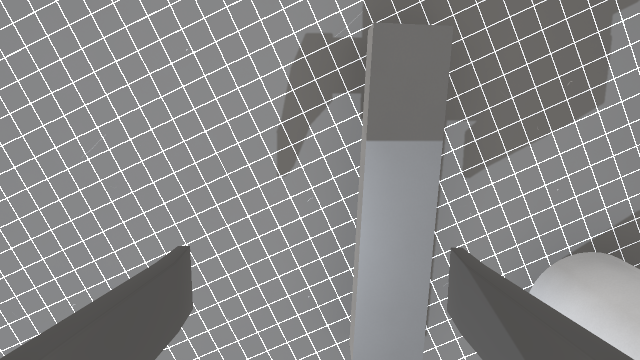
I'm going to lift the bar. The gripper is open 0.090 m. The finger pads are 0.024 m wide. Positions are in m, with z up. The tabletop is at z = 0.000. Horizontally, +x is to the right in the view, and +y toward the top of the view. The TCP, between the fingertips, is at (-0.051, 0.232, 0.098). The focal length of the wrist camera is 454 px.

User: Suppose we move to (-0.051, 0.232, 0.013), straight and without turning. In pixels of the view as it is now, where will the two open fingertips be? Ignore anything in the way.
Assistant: (236, 215) and (404, 217)

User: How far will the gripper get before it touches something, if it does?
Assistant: About 0.072 m
